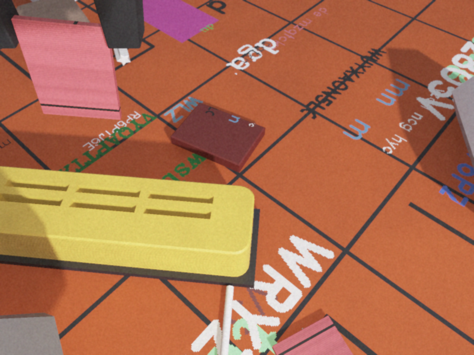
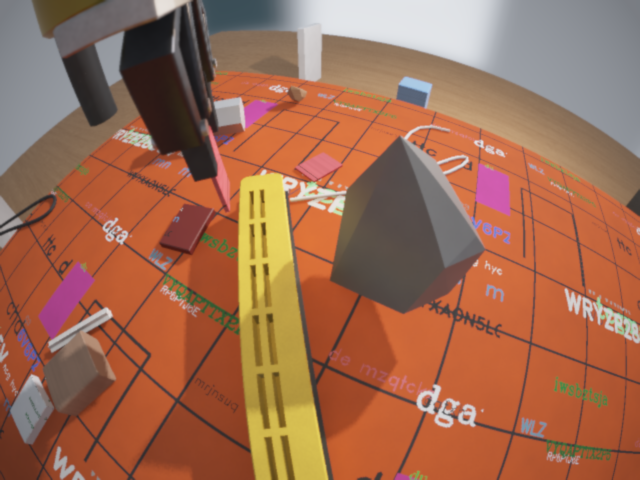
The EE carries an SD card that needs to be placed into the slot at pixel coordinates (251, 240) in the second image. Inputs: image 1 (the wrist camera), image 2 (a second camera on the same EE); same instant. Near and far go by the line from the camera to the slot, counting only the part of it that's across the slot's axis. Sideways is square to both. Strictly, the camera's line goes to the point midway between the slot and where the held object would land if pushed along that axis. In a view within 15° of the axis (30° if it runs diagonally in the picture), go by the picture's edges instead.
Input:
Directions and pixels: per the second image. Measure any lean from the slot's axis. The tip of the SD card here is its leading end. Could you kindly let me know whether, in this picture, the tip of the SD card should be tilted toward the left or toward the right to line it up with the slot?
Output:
The tip should be tilted toward the left.

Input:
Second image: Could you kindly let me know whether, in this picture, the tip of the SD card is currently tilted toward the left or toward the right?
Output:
The tip is tilted toward the right.

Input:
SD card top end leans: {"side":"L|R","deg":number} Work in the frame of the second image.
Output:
{"side":"L","deg":3}

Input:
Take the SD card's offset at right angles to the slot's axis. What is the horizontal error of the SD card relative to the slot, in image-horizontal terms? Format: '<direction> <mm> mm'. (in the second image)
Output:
left 5.0 mm

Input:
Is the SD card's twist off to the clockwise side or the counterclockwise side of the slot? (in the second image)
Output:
counterclockwise

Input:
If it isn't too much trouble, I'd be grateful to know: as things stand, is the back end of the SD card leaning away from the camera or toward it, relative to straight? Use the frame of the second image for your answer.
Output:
Away

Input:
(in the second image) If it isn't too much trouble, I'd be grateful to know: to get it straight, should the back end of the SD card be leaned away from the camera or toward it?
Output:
Toward

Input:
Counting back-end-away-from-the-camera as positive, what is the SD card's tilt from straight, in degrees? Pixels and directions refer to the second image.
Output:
7 degrees
